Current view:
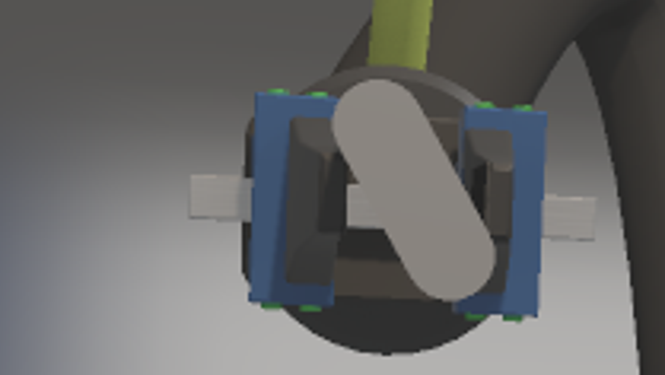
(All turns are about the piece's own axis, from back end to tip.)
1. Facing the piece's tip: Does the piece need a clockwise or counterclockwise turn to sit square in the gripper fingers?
Clockwise
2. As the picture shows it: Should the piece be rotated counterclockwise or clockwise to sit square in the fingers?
Clockwise
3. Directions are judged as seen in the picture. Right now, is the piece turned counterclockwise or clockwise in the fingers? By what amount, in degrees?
Counterclockwise, 31°
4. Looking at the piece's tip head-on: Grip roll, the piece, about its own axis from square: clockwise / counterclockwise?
Counterclockwise
